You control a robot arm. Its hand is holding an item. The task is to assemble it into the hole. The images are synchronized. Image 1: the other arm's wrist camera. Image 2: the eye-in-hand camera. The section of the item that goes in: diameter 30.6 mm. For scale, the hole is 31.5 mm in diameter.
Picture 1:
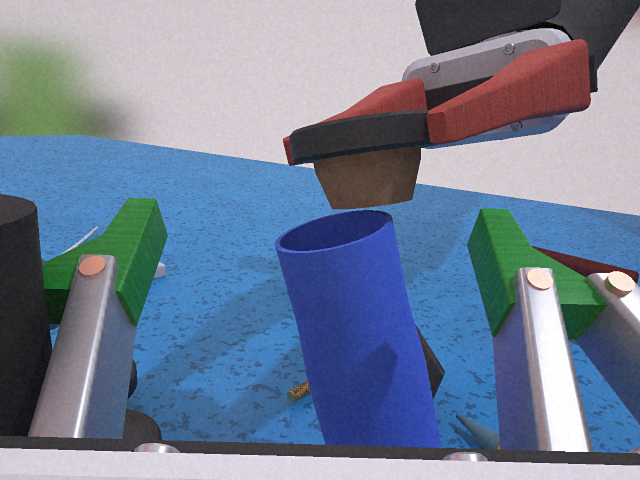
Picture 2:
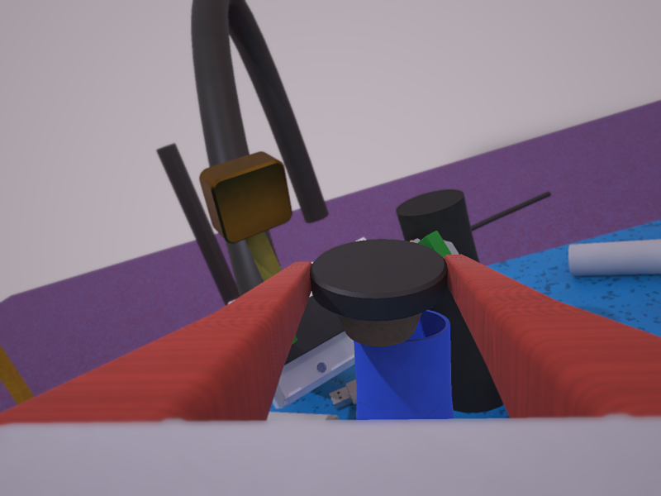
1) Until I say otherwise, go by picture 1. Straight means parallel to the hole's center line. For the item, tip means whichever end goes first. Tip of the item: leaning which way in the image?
Left

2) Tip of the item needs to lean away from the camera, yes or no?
Yes

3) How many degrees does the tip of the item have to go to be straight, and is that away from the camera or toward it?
10°, away from the camera

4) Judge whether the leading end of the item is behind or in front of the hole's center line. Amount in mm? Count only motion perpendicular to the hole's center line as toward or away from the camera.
behind, 5.7 mm
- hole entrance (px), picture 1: (332, 229)
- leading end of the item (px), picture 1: (371, 203)
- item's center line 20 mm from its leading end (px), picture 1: (363, 134)
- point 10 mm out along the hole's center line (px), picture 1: (324, 196)
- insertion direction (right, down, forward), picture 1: [0.23, 0.93, 0.29]
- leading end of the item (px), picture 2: (379, 326)
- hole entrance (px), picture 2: (400, 322)
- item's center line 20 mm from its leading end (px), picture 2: (377, 271)
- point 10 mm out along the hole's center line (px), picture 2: (399, 296)
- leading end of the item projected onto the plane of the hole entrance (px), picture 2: (380, 335)
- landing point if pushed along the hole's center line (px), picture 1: (374, 215)

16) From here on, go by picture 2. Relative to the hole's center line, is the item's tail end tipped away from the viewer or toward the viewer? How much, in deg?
toward, 11 deg

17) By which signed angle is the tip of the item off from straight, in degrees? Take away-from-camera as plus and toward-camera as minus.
+11°
